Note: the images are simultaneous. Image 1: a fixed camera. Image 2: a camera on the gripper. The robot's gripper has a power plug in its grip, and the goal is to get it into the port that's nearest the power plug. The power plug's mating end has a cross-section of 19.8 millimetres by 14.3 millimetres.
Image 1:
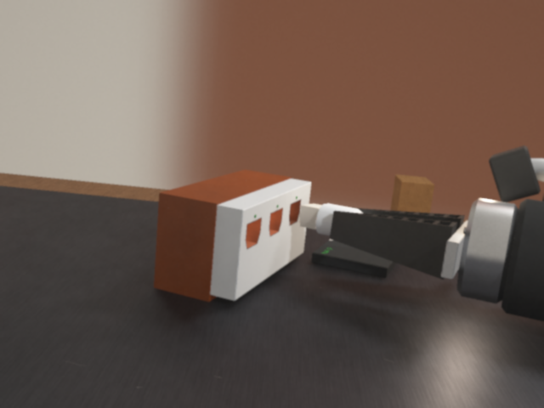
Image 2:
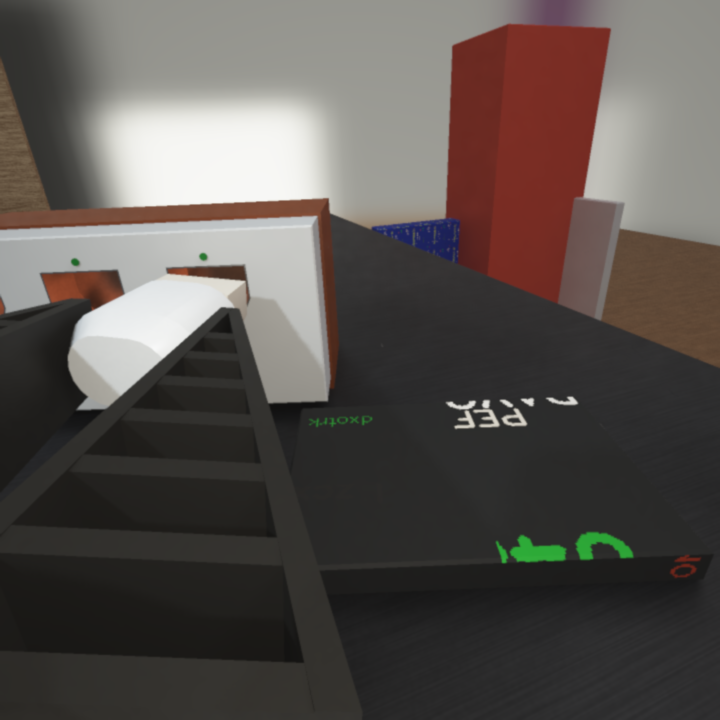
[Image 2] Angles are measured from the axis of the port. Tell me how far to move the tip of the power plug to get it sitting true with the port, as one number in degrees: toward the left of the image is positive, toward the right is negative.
6°
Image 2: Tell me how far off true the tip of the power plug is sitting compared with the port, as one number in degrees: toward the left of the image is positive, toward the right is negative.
-6°
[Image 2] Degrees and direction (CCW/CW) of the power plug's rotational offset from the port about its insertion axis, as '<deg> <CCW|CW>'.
6 CW
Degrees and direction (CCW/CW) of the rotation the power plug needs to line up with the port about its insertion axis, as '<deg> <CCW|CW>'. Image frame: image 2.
6 CCW
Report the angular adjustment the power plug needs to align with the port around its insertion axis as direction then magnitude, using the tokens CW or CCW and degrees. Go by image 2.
CCW 6
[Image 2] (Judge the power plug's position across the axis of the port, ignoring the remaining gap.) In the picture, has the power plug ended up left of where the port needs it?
No
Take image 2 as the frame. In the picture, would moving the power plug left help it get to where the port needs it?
Yes
